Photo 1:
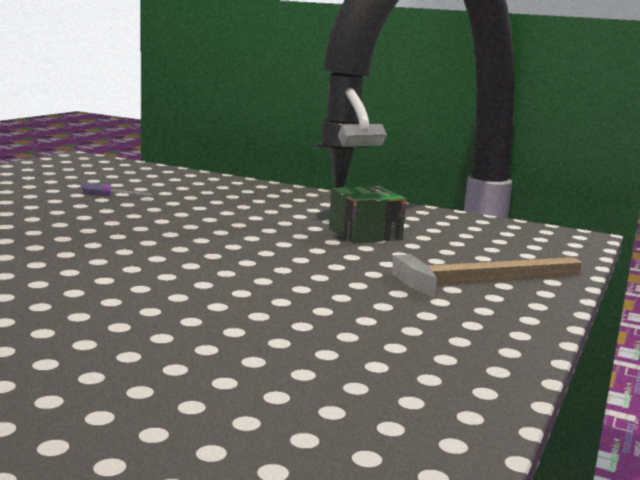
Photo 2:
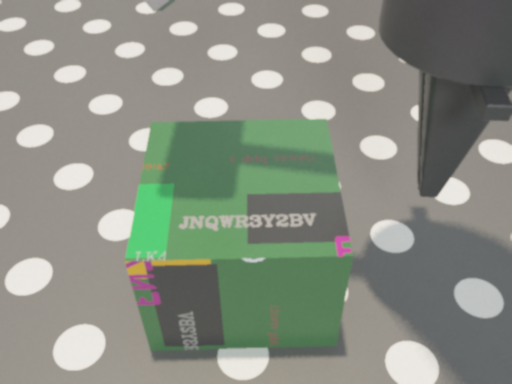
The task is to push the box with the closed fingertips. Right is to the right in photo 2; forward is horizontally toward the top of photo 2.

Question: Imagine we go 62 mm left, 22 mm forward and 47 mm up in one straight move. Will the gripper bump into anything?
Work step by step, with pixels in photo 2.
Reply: Path of the gripper's tip: [426, 189] to [293, 76]
Height above the table: 51 mm to 98 mm
Nothing is in the way.
Answer: No.
